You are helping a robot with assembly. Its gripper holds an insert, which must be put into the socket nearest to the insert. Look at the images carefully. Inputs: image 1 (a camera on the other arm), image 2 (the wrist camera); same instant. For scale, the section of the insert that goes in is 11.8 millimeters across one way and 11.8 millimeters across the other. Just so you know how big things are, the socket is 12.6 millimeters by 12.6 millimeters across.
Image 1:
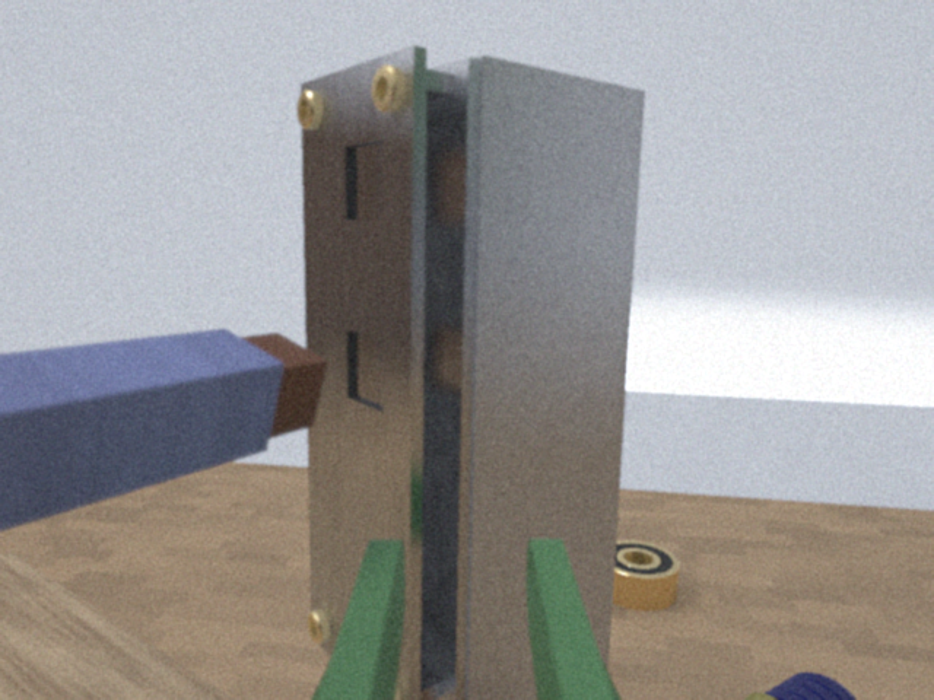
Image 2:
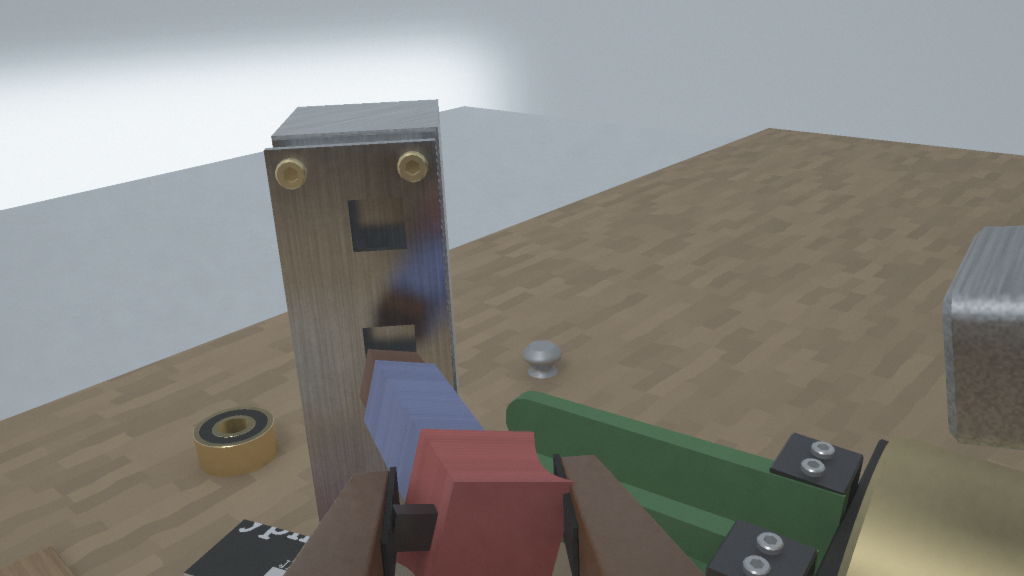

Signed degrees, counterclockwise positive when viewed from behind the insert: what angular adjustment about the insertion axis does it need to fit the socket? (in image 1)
+16
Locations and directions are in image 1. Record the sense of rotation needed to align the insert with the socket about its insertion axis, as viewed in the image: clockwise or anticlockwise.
anticlockwise
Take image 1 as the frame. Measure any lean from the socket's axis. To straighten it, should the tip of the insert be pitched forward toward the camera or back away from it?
The tip should be pitched forward toward the camera.
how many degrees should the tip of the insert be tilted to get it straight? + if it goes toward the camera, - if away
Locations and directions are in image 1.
+18°
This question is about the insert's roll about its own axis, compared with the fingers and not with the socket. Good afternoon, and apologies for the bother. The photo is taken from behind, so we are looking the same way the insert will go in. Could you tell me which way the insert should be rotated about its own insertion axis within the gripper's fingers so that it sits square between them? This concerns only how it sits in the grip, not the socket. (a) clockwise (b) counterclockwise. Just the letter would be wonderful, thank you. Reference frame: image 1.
b
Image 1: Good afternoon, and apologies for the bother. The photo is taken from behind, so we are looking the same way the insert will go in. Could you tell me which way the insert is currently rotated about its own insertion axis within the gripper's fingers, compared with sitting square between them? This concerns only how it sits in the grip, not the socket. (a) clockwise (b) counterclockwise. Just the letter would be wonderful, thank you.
a
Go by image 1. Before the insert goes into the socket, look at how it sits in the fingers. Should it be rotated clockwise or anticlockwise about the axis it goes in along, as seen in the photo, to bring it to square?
It should be rotated anticlockwise.
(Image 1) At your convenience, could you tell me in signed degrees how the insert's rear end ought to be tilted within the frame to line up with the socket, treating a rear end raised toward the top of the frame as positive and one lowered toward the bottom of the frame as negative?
+3°
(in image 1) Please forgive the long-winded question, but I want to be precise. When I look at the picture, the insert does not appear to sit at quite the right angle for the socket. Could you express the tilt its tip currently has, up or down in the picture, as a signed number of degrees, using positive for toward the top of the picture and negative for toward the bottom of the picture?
+3°
